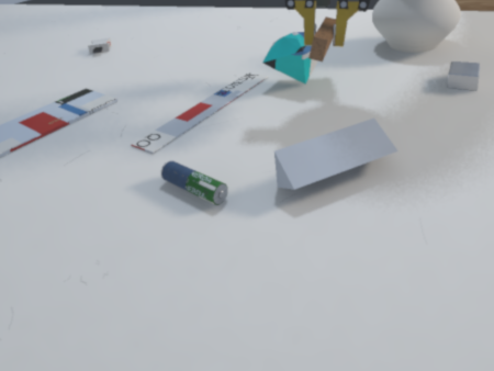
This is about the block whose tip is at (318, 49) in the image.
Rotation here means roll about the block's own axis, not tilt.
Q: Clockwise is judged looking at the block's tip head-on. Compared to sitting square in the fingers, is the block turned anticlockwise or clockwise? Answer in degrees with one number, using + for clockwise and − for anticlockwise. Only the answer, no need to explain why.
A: 10
